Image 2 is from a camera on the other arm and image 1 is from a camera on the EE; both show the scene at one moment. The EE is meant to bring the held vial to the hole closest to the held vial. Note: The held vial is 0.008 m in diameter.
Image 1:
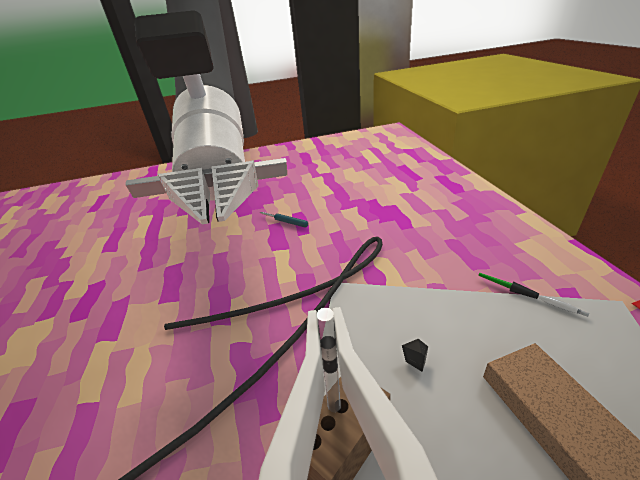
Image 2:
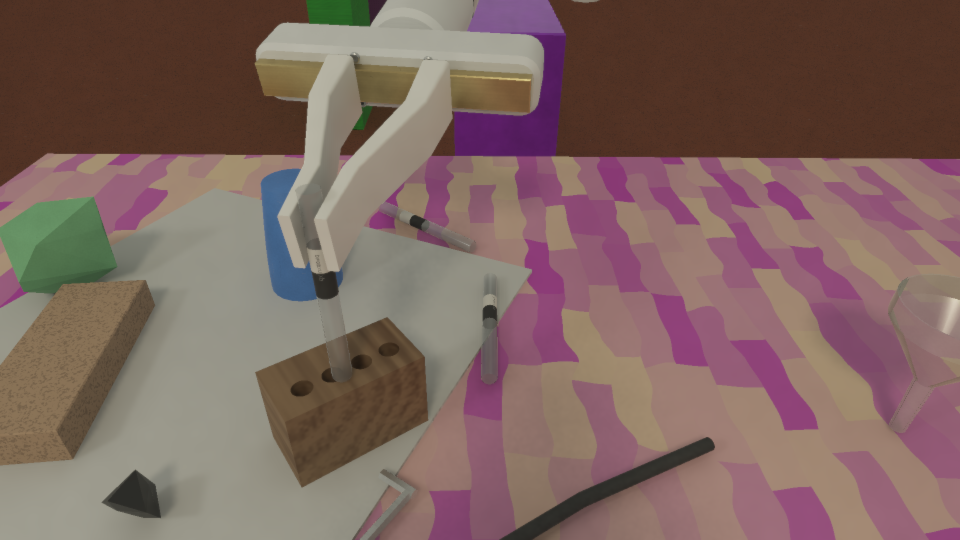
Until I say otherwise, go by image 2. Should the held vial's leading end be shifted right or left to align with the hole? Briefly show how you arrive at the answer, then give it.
Lower end at [342, 375], hole at [332, 374]
Gap along the axis ≈ 0.2 mm
Pushed straight in, it lands at [342, 376]
Its miss has a component of 10.0 px right
Scale that way ≈ 2.56 px/mm
Offset = 10.0 / 2.56 = 3.9 mm
=> left
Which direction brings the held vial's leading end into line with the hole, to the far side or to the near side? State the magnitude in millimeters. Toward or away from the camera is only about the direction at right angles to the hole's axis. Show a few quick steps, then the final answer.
Image 2: lower end at [342, 375], hole at [332, 374]
Image 1: lower end at [334, 406], hole at [341, 406]
Let g be the gap along the axis, d the offset away from image 2's camera, and s the offset to the right in image 2
s ≈ 3.9 mm
In image 2 it looks -1.3 mm out along the axis: 0.73 g + 0.69 d - 0.01 s = -1.3
In image 1 it looks 0.1 mm out along the axis: 0.46 g - 0.78 d - 0.42 s = 0.1
Solving: g = 0.2 mm, d = -2.1 mm
=> 2.1 mm to the far side
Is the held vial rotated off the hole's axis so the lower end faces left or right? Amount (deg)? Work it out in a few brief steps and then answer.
Lower end at [342, 375]
50 mm back along its center line: [324, 274]
If it were straight, that would be at [326, 274]
The difference has a component of 1.9 px left
At about 2.9 px/mm, that's 1.9 / 2.9 = 0.7 mm
Its top leans asin(0.7 / 50) = 1° that way, so its lower end points right
=> 1° right
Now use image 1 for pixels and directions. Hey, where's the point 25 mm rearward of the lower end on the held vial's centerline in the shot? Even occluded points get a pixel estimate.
[332, 384]
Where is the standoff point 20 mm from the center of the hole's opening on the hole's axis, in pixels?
[339, 388]
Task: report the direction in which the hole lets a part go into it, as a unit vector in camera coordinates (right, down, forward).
[0.09, 0.80, 0.59]
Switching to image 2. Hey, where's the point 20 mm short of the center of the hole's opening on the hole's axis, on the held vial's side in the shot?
[325, 337]
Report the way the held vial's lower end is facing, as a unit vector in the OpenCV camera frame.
[0.00, 0.82, 0.57]
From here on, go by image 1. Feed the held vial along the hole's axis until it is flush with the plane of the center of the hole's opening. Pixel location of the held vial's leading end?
[334, 406]
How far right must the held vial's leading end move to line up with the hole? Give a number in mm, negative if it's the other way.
4.4
